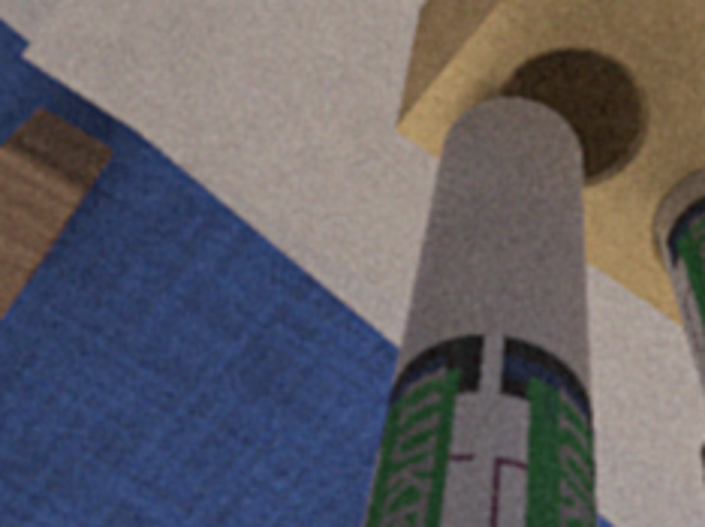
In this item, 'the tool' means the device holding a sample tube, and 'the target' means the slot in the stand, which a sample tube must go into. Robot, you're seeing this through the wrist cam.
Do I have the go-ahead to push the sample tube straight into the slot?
Not yet. Tilt the sample tube's rear end 4 deg right and 3 deg towards the camera, pivoting on its tip. Shift the sample tube 8.9 mm right and 3.9 mm towards the camera. Then push it straight in.

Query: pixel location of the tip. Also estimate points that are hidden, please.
(511, 156)

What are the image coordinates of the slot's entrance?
(570, 119)

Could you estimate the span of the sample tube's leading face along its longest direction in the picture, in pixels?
126 px

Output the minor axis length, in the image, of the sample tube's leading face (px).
109 px

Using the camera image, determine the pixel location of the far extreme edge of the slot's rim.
(577, 183)

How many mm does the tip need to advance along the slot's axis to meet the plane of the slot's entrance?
1.9 mm

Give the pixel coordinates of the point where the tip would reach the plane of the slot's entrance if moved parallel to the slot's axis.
(511, 150)

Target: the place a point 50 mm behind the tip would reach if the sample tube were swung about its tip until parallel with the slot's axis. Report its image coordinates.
(521, 412)
